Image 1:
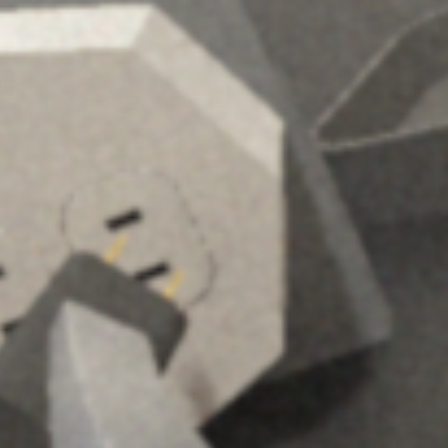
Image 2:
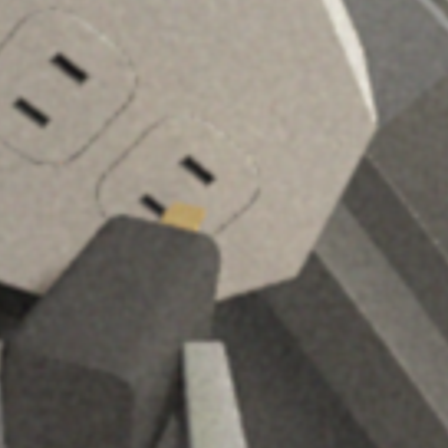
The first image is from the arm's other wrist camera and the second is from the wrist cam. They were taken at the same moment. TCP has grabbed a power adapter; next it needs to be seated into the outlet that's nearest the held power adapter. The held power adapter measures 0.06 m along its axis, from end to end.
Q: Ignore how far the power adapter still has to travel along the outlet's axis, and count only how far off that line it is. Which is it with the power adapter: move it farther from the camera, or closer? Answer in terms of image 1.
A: Move it farther from the camera, 3.1 mm.
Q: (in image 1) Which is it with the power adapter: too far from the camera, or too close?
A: Too close to the camera, 3.1 mm.
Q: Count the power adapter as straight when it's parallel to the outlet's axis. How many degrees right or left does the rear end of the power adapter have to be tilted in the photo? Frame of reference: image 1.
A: 9° right.
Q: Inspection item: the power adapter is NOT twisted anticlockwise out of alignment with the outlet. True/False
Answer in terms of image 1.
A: False
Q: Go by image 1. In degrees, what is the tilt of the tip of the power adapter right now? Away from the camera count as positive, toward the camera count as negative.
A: -9°
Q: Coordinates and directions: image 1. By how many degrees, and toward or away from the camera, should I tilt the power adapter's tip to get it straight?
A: 9 degrees, away from the camera.
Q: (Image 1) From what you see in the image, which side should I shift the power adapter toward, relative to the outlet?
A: The left
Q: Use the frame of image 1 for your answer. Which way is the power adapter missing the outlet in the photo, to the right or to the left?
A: It's missing it to the right.
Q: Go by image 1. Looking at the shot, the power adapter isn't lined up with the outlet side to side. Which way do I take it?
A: Left
